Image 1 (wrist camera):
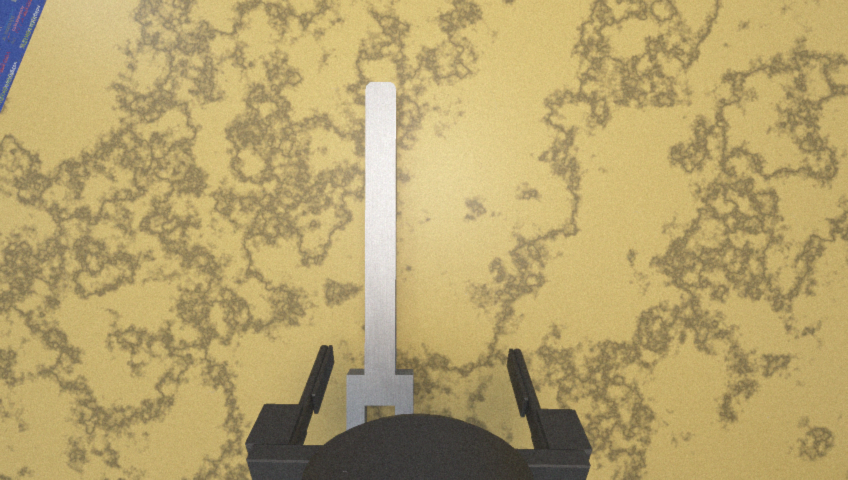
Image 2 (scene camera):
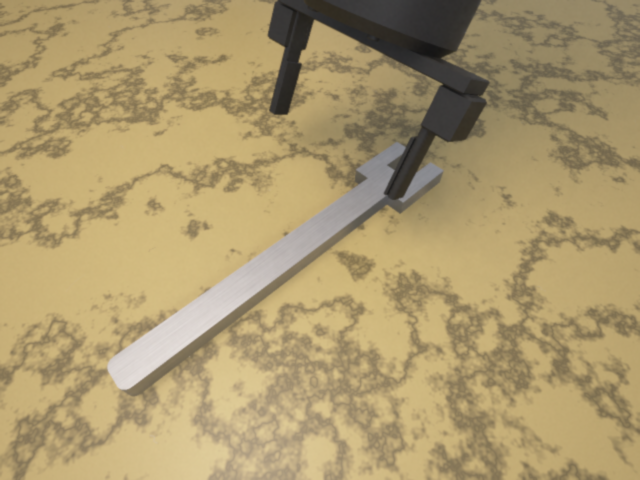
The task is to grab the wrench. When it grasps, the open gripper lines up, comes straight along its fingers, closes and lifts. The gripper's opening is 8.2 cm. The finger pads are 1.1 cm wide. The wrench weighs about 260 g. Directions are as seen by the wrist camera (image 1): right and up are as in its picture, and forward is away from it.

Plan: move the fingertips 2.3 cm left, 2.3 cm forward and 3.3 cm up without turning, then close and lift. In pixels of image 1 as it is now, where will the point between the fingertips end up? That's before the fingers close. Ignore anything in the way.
(379, 279)

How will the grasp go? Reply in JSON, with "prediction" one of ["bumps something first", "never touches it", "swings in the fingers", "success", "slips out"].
{"prediction": "success"}
